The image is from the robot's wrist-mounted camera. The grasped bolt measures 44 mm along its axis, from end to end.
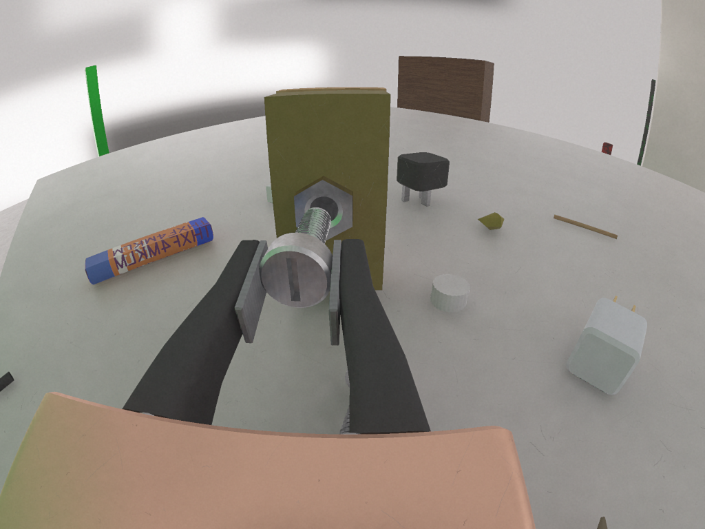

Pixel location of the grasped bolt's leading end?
x=317, y=219
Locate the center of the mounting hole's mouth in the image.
x=323, y=211
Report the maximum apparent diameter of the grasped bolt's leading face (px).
28
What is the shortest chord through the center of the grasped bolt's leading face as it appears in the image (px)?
25
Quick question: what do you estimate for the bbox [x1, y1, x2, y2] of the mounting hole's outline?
[309, 198, 338, 224]
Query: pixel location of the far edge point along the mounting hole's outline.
x=320, y=224
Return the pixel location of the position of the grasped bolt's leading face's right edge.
x=330, y=223
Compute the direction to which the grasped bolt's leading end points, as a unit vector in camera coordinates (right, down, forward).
[0.07, -0.52, 0.85]
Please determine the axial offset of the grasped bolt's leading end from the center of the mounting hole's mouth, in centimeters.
0.81
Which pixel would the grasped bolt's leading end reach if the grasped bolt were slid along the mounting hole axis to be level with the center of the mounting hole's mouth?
x=318, y=212
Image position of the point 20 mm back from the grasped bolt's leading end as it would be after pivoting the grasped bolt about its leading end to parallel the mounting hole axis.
x=312, y=242
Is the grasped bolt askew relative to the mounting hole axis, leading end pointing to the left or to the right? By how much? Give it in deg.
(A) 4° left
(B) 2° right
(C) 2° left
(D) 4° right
D
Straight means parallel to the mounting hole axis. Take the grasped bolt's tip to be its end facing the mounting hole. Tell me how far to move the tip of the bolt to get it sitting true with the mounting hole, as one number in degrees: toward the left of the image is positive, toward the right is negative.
4°
